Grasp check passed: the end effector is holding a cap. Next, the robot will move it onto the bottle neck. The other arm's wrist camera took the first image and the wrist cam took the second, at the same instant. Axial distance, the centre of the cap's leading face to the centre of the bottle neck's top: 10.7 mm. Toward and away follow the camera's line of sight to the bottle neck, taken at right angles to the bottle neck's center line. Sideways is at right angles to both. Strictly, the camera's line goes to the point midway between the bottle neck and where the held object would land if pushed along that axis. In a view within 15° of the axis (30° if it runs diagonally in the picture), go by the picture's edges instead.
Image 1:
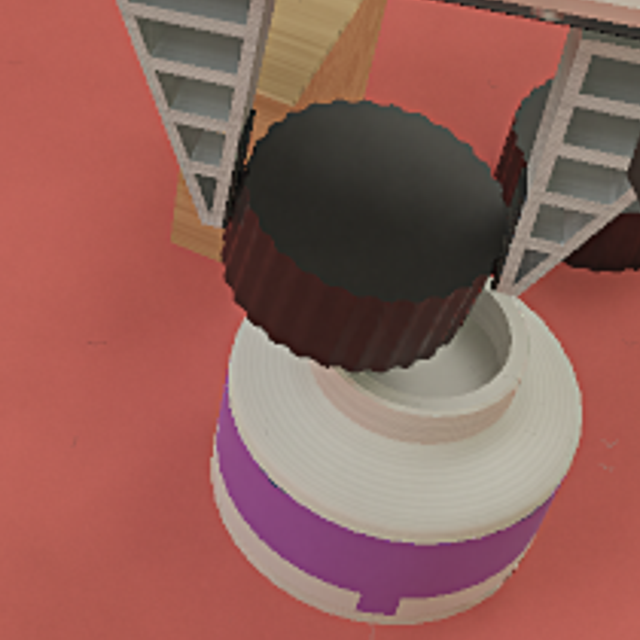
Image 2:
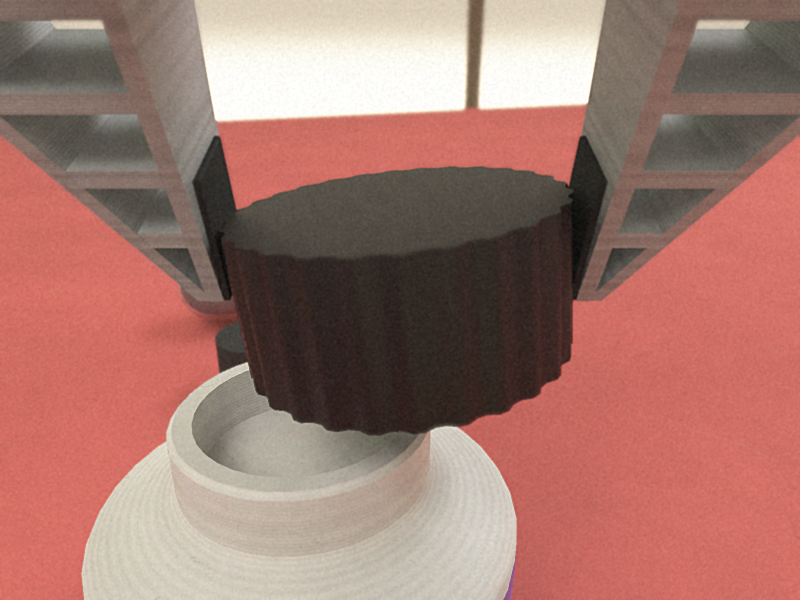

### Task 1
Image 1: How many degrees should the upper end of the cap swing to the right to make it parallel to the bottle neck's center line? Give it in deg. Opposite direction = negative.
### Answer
-6
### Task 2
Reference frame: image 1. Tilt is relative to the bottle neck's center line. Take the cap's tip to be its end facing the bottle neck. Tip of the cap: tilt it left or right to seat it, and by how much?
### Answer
Right by 6°
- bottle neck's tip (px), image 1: x=422, y=327
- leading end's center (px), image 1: x=344, y=269
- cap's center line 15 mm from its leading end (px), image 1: x=368, y=215
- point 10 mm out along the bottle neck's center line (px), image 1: x=434, y=292
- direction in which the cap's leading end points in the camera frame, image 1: [-0.06, 0.59, 0.81]
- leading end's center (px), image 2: x=409, y=342
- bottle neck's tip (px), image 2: x=302, y=408
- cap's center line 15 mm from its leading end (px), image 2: x=398, y=239
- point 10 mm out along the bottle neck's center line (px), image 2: x=297, y=347
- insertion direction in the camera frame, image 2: [0.00, 0.92, 0.38]
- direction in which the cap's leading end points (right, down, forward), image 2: [0.10, 0.92, 0.38]
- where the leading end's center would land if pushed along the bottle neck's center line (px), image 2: x=409, y=407
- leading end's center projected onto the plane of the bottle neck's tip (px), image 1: x=334, y=307
